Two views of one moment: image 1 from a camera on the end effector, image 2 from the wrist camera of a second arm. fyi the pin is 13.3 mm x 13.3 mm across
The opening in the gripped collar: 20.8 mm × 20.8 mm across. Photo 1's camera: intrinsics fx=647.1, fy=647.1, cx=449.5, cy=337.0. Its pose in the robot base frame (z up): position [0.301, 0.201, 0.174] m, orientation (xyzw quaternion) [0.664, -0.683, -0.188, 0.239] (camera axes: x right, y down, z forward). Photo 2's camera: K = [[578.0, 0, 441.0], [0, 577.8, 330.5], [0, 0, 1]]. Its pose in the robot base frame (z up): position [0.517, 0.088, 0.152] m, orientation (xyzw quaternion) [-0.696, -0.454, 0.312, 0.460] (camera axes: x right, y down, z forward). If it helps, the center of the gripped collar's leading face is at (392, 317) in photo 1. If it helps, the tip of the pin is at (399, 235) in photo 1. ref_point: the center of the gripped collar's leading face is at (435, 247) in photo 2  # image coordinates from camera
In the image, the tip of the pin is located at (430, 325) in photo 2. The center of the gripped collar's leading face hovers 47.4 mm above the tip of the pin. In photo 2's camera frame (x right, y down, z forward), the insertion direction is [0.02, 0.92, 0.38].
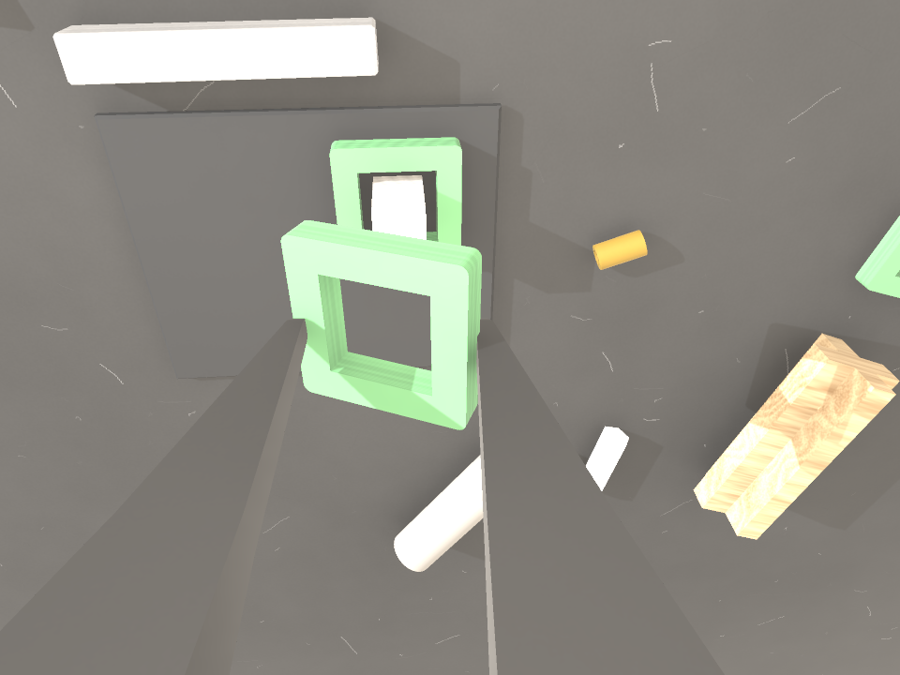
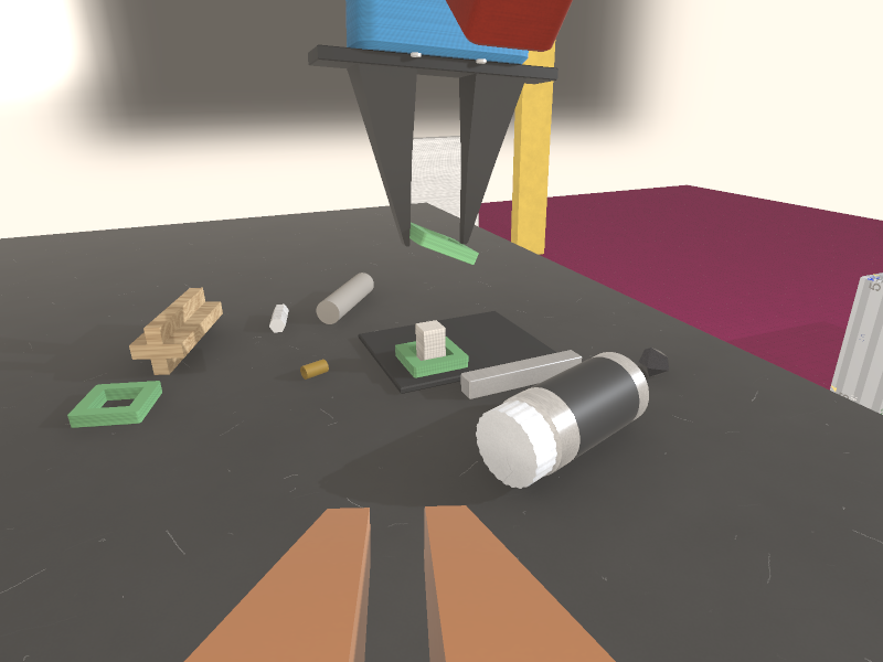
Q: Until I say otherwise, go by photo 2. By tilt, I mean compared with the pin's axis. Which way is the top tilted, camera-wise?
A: Away from the camera.

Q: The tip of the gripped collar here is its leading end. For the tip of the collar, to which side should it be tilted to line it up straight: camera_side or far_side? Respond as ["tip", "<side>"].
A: ["tip", "far_side"]

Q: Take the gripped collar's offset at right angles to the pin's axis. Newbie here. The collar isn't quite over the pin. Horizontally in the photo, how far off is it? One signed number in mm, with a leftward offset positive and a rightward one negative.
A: -4.0 mm

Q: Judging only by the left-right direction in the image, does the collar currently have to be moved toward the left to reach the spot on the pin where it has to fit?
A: Yes

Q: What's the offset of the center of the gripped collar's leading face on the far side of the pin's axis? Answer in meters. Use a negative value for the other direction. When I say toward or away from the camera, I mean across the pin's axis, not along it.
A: -0.0057

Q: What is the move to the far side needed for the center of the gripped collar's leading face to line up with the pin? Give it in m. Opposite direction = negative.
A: 0.0057

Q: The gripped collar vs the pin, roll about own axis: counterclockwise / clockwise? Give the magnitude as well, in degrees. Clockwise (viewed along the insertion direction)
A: 0 degrees

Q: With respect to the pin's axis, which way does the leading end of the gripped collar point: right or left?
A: Left

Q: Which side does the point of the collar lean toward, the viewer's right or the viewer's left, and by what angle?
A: The viewer's left, 24°
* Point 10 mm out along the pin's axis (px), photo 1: (400, 254)
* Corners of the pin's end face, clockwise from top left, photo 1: (371, 211), (425, 209), (427, 257), (375, 259)
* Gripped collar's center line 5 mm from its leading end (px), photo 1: (380, 331)
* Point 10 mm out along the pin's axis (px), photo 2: (429, 309)
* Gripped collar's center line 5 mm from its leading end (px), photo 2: (439, 239)
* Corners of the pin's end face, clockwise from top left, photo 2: (415, 323), (436, 320), (445, 327), (423, 331)
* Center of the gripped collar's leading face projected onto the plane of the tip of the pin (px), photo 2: (437, 329)
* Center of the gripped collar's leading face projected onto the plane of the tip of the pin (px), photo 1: (392, 210)

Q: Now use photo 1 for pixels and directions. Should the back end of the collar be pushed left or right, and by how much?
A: Right, 25°

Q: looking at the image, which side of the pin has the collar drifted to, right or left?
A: left

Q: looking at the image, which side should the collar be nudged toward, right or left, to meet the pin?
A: right
